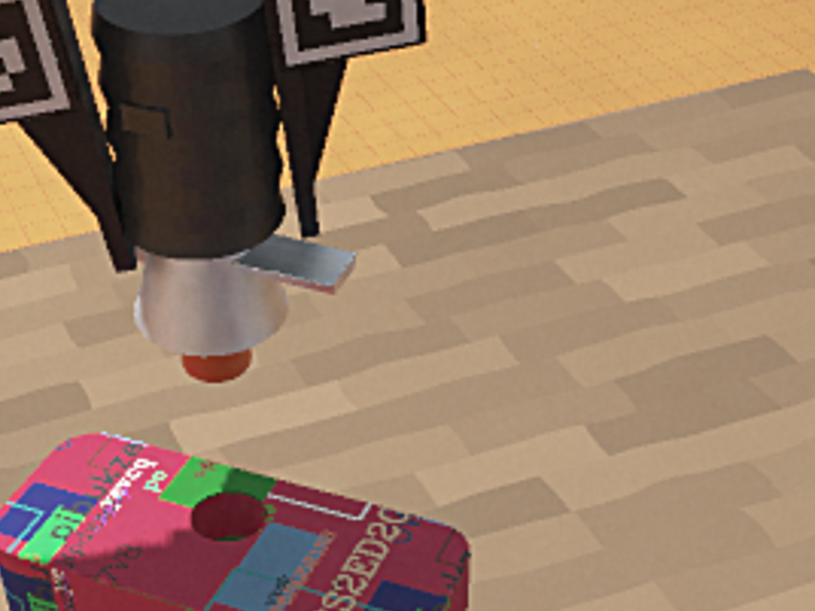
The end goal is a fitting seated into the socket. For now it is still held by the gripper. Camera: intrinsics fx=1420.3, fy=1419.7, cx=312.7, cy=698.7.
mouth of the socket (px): (228, 515)
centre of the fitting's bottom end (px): (217, 361)
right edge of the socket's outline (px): (267, 512)
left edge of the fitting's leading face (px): (183, 364)
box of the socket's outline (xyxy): [190, 490, 267, 541]
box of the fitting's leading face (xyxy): [183, 341, 250, 383]
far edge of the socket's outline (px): (225, 491)
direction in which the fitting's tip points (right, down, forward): [0.03, 0.63, 0.77]
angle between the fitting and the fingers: 10°
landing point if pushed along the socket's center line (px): (228, 470)
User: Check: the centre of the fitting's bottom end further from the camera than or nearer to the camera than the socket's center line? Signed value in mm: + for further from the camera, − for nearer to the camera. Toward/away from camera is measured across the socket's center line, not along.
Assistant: +10.6
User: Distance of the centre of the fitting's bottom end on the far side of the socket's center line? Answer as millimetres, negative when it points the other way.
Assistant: +10.6
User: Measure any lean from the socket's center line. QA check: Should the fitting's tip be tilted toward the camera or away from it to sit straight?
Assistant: The tip should be tilted 3° toward the camera.
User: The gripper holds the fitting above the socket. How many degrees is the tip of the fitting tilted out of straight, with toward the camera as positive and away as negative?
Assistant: -3°
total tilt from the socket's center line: 3°
